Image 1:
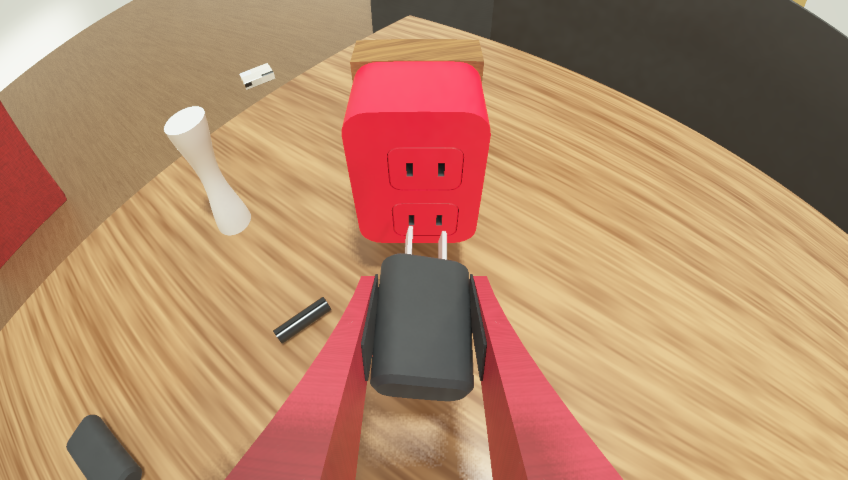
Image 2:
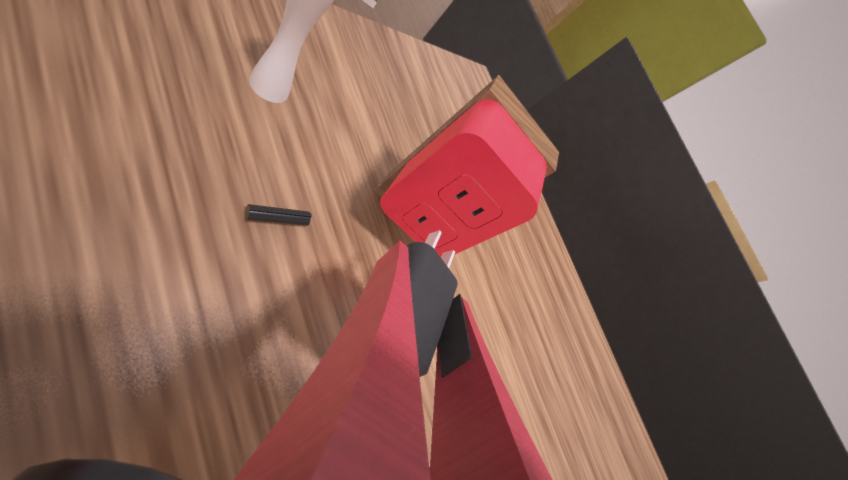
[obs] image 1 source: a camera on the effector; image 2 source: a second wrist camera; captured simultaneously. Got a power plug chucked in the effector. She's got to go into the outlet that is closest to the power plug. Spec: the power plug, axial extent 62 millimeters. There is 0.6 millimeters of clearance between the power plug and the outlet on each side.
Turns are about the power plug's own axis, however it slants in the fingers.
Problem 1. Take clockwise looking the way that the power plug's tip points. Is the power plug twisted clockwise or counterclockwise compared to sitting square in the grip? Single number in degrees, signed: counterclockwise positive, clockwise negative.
-12
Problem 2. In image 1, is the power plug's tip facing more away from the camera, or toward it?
Away
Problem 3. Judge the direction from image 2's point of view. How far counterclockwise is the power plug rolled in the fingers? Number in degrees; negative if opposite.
-12
